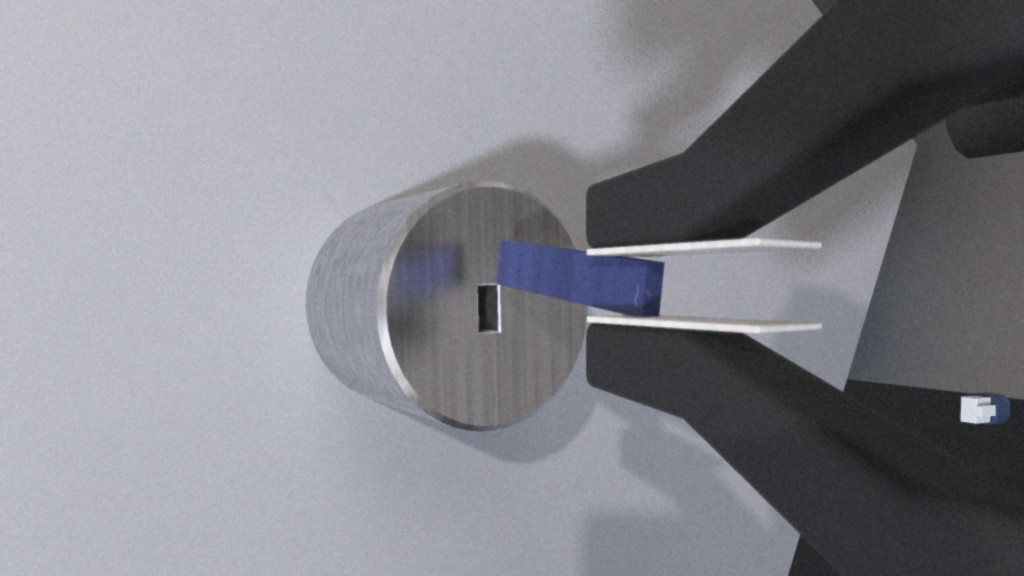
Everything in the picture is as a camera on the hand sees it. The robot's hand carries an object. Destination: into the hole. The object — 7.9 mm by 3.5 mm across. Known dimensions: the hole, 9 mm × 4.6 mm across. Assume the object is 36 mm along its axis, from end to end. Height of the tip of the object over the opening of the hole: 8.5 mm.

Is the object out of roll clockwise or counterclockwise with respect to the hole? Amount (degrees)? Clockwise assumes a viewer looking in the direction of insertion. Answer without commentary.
Clockwise, 2°

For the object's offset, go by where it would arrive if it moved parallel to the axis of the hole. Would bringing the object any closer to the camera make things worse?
Yes

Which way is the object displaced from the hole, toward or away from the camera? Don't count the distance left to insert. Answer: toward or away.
toward

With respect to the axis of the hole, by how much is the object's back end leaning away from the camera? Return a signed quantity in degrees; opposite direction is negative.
1

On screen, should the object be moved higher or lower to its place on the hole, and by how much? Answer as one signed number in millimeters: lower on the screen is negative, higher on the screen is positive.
-8.6 mm

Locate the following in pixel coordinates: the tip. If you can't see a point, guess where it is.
(505, 262)

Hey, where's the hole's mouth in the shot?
(489, 308)

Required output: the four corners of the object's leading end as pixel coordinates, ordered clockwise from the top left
(499, 240), (515, 241), (511, 284), (496, 284)

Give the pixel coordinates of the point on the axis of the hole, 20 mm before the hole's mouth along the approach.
(552, 311)

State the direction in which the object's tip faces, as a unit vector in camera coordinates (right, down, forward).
[-0.58, -0.13, 0.81]

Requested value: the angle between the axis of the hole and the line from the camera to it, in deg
32°

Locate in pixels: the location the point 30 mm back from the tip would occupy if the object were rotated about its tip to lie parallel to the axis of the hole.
(621, 256)

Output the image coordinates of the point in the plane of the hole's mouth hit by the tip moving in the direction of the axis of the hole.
(481, 263)

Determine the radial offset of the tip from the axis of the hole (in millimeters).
8.8 mm
